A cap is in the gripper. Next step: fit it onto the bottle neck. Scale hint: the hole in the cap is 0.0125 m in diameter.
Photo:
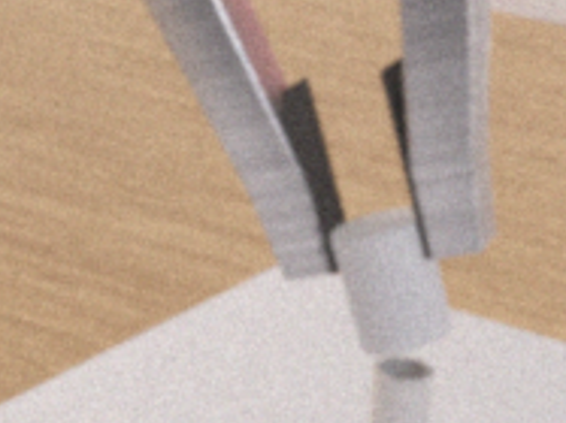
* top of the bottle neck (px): [403, 368]
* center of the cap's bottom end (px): [406, 336]
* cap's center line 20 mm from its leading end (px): [378, 229]
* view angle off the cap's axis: 72.5°
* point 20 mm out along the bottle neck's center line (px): [413, 264]
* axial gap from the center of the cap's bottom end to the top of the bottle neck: 6.2 mm
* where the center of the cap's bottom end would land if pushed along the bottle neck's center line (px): [403, 368]

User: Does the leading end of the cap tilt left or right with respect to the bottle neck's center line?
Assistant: right

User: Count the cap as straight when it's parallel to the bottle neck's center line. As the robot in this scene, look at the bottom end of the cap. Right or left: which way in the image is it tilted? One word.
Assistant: right

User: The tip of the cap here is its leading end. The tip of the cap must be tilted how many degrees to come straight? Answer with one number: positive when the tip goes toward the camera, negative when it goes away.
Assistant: -4.8°
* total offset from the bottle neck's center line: 0.1 mm
